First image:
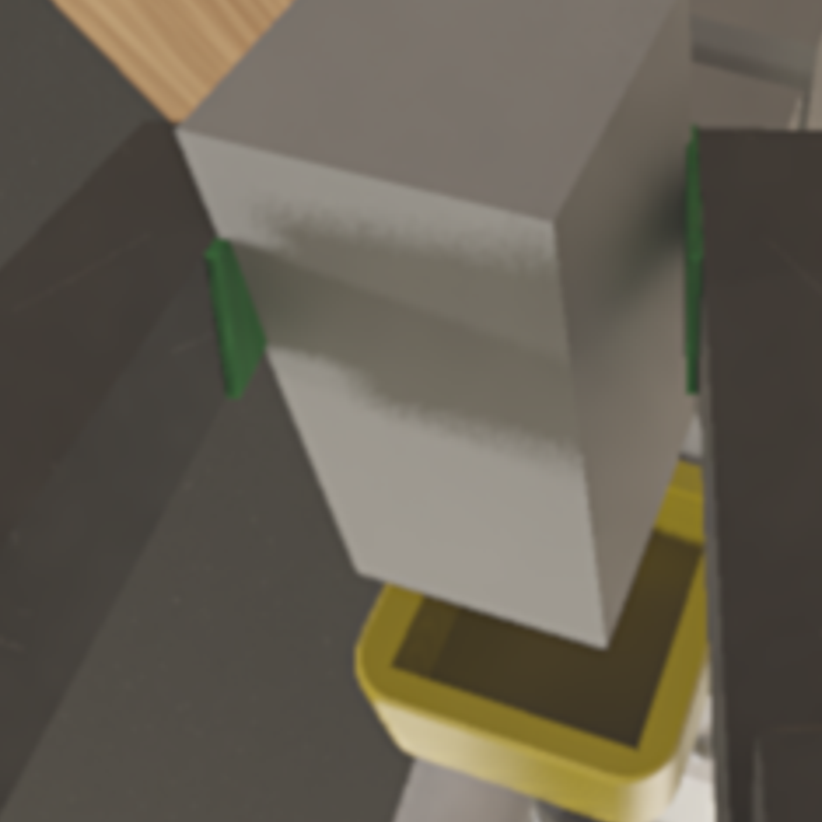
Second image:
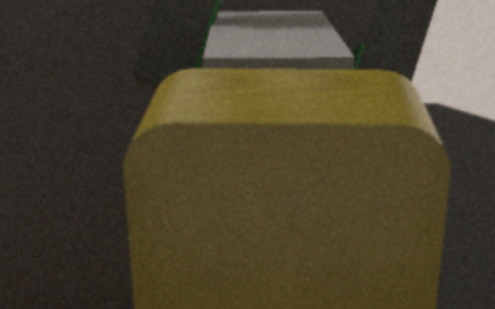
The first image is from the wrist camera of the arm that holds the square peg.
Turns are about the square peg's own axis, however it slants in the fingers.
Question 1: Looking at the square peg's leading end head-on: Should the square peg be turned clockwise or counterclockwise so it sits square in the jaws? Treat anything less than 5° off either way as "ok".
Clockwise
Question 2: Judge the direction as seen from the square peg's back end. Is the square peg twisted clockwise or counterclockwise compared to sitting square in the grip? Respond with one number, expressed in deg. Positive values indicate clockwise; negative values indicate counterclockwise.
19
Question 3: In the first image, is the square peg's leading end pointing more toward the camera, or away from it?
Away
